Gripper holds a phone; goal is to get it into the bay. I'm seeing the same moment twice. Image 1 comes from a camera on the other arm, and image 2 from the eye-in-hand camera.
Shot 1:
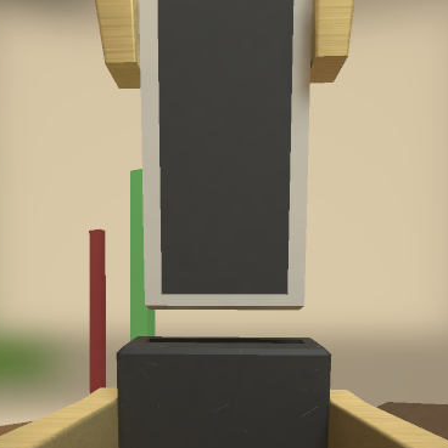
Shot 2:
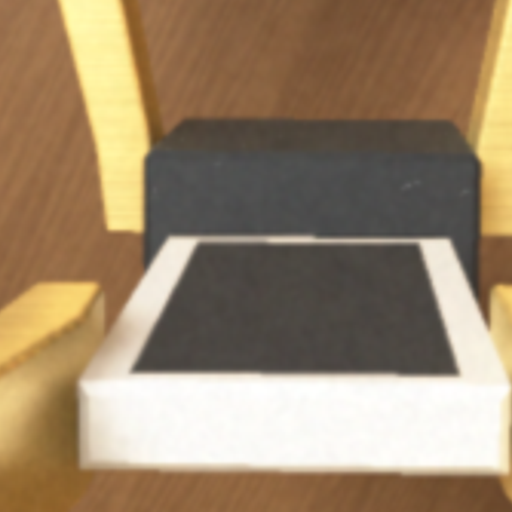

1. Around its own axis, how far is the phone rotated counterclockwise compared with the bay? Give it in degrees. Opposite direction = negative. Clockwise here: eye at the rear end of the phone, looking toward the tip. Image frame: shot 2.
0
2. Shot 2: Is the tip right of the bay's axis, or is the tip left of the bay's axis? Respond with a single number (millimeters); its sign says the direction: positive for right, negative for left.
0.3
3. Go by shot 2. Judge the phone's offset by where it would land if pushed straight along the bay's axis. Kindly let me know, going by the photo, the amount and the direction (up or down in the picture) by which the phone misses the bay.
Up, 2.5 mm
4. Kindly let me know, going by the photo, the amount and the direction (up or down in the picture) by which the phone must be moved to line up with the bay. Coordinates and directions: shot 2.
Down, 2.5 mm
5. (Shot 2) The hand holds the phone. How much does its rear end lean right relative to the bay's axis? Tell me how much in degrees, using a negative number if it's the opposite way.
0
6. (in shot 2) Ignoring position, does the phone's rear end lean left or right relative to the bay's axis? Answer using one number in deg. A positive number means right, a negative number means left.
0
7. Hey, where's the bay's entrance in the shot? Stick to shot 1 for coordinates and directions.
(225, 340)
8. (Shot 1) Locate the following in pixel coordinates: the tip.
(224, 309)
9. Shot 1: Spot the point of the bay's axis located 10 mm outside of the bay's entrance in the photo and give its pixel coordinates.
(225, 311)
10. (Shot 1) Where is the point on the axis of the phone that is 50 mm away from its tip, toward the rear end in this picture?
(225, 152)
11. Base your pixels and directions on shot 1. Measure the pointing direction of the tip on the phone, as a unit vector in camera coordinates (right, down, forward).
[0.00, 0.99, 0.16]
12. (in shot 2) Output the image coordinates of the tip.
(308, 265)
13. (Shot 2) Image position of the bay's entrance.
(308, 266)
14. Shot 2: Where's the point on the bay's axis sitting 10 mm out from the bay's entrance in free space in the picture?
(307, 277)
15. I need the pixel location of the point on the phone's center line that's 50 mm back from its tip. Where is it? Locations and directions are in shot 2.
(302, 332)
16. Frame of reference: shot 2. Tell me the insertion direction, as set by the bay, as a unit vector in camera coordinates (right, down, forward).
[0.03, -0.16, 0.99]
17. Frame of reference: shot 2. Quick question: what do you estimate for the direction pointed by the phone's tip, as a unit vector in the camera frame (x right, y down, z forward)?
[0.02, -0.16, 0.99]
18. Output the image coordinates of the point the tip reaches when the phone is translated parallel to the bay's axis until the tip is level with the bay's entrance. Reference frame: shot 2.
(310, 254)
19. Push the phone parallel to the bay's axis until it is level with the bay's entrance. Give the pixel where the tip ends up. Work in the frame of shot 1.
(224, 341)
